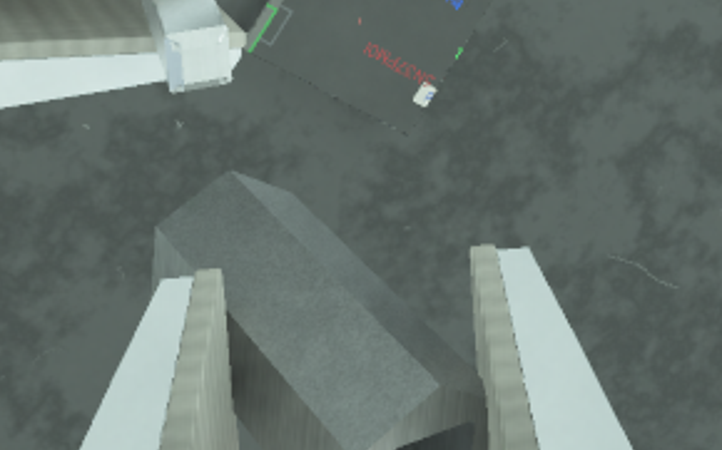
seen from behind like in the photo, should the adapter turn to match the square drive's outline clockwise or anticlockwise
anticlockwise
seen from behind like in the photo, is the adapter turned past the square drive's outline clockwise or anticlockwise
clockwise
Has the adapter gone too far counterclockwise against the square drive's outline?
No
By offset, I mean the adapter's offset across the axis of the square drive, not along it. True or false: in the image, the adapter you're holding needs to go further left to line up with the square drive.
False
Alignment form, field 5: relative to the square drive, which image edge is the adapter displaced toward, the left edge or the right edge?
Left edge
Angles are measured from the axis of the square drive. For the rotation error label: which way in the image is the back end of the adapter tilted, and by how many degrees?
Right, 15°
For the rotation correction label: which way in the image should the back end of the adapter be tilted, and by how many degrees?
Left, 15°
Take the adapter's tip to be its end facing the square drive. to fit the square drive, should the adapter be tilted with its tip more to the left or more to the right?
right
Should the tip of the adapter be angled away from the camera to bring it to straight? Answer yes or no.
yes
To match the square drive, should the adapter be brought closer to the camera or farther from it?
Closer
